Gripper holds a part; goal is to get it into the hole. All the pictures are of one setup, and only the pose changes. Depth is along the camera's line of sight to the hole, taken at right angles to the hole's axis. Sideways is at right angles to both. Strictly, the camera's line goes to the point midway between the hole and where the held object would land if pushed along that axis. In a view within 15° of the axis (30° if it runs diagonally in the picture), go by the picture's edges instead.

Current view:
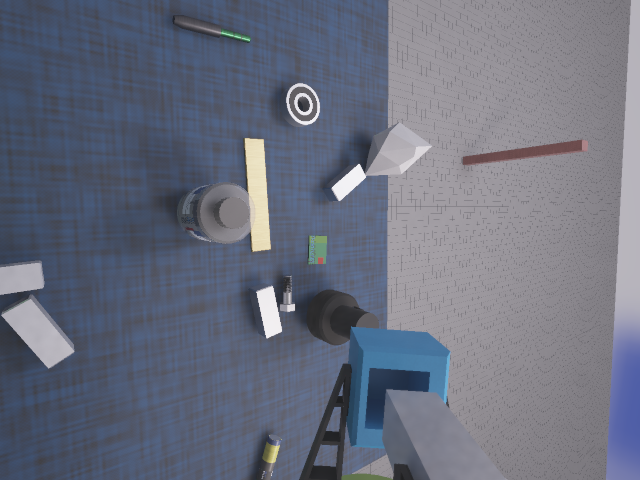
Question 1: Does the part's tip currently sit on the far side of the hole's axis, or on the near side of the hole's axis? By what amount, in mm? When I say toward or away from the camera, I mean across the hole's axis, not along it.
1.7 mm to the near side

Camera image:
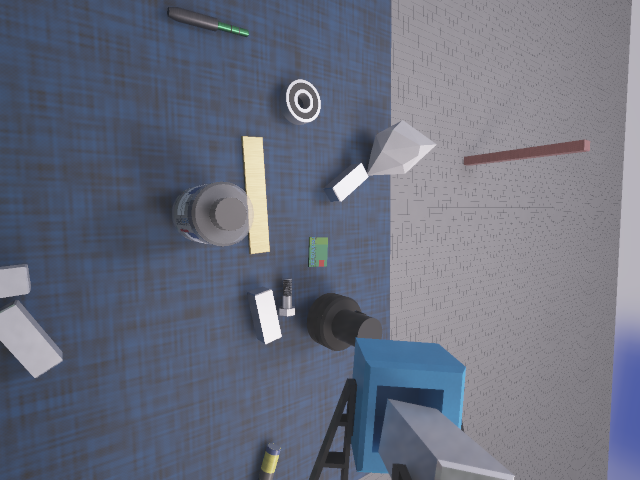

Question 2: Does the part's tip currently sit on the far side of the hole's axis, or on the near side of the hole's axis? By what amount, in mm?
0.9 mm to the far side

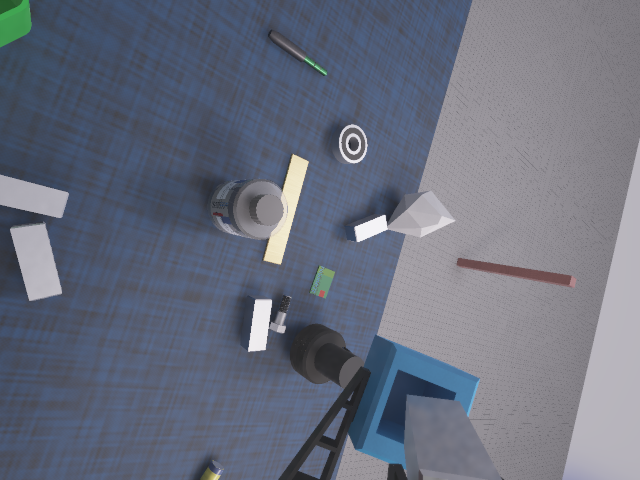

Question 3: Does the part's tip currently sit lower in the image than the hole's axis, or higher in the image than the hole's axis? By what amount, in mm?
0.8 mm lower

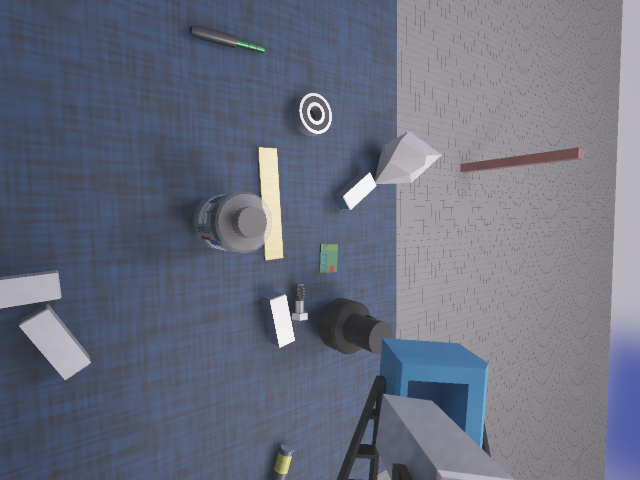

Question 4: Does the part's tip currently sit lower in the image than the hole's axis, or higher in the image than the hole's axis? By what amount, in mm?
4.1 mm higher

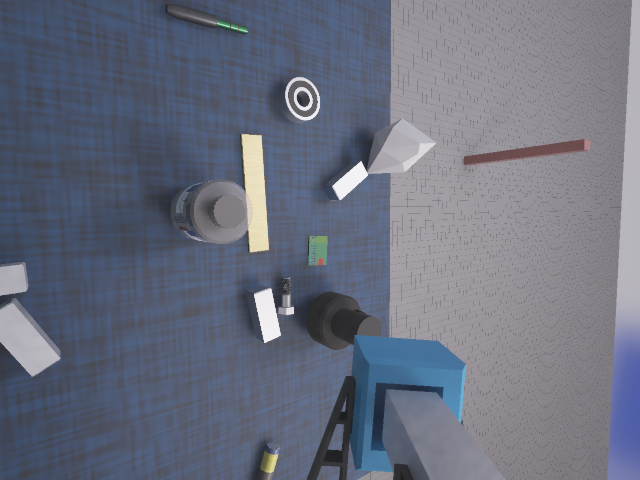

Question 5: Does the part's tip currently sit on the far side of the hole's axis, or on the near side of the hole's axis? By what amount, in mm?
1.6 mm to the near side

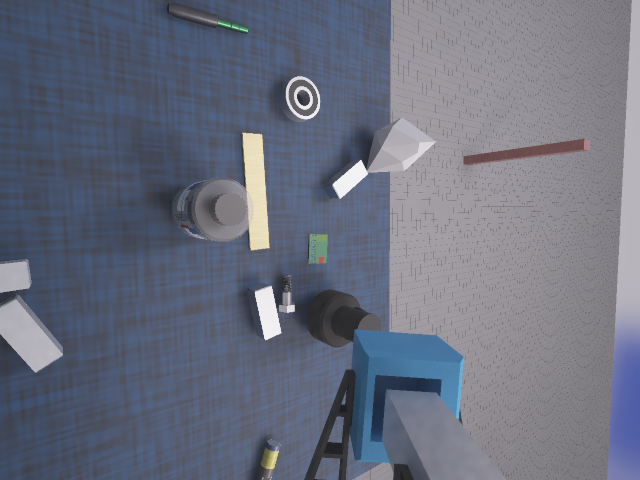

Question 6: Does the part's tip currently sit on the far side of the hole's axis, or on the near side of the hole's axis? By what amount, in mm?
0.0 mm

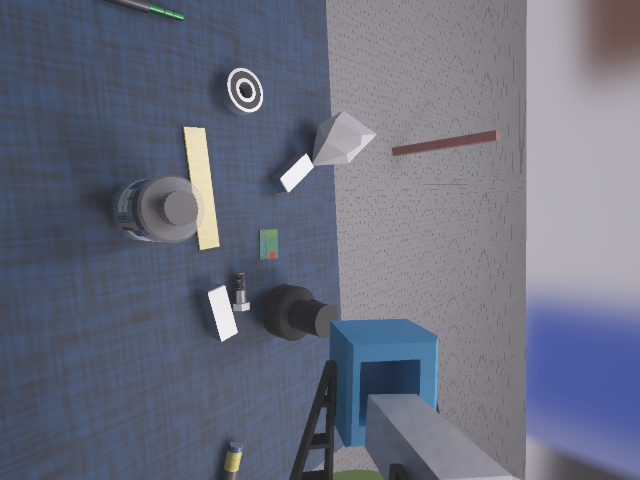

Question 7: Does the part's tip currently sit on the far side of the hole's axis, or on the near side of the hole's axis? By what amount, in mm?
1.0 mm to the far side

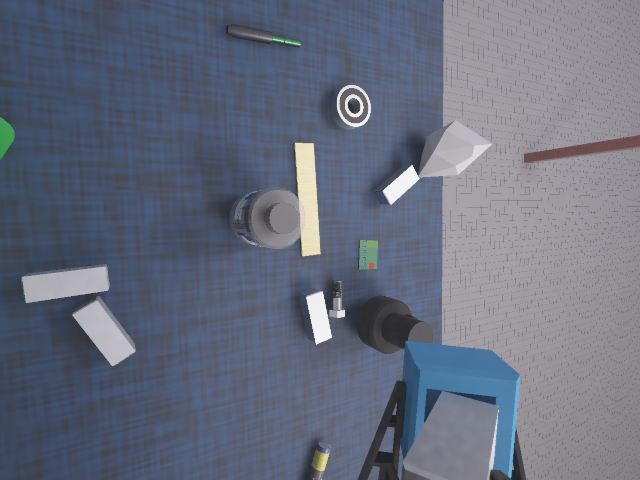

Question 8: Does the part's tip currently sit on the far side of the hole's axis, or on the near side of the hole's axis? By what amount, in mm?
3.4 mm to the near side
